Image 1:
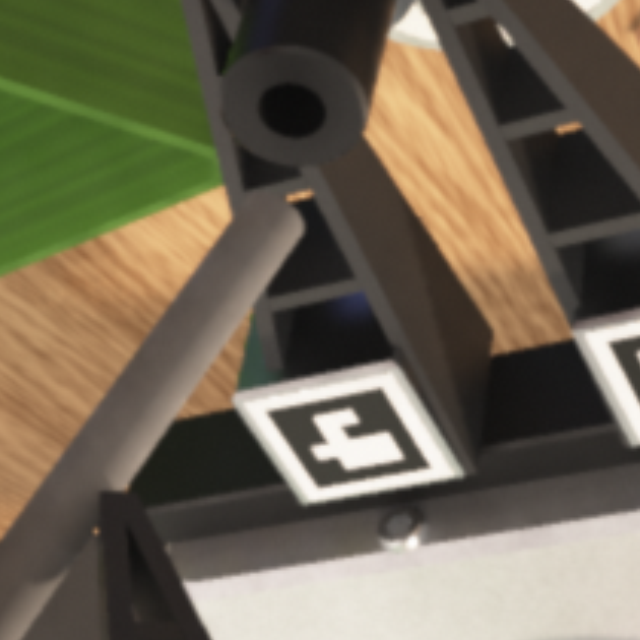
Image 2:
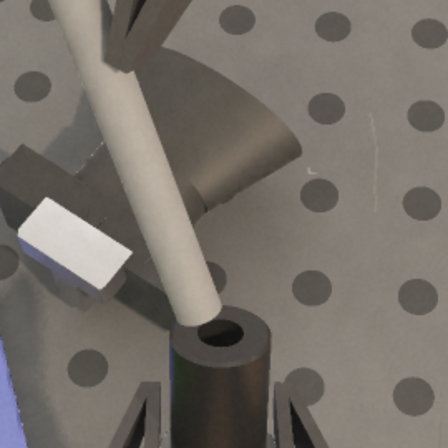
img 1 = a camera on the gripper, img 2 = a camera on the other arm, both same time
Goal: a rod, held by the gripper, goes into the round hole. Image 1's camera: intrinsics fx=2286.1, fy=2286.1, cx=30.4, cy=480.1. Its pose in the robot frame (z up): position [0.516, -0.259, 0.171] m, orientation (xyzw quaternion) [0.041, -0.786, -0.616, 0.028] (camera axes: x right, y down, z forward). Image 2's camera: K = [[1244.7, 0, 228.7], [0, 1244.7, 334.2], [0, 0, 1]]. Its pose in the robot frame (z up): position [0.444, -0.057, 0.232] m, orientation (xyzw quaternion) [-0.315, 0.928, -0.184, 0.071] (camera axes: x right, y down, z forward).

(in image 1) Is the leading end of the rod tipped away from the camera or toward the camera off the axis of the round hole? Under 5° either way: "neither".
toward
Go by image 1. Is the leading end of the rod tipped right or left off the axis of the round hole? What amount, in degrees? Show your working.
Leading end at (273, 216)
30 mm back along its center line: (74, 498)
If it were straight, that would be at (195, 504)
The difference has a component of 120.1 px left
At about 14.46 px/mm, that's 120.1 / 14.46 = 8.3 mm
Its rear end leans asin(8.3 / 30) = 16° that way, so its leading end points right
Final answer: 16° right
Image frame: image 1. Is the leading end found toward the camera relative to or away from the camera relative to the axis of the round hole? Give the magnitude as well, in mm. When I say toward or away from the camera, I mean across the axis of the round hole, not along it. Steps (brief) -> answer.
Image 1: leading end at (273, 216), round hole at (291, 110)
Image 2: leading end at (199, 311), round hole at (220, 333)
Let g be the gap along the axis, d the offset away from image 1's camera, and s the offset to the right in image 1
s ≈ 0.8 mm
In image 1 it looks 8.0 mm out along the axis: 0.64 g + 0.77 d = 8.0
In image 2 it looks 2.2 mm out along the axis: 0.8 g - 0.49 d - 0.34 s = 2.2
Solving: g = 6.3 mm, d = 5.2 mm
Final answer: 5.2 mm away
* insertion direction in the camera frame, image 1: [0.25, -0.73, 0.64]
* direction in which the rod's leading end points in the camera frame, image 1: [0.52, -0.72, 0.47]
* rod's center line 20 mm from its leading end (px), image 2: (136, 151)
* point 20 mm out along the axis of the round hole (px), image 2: (223, 178)
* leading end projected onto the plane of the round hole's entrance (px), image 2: (198, 358)
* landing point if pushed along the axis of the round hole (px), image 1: (288, 163)
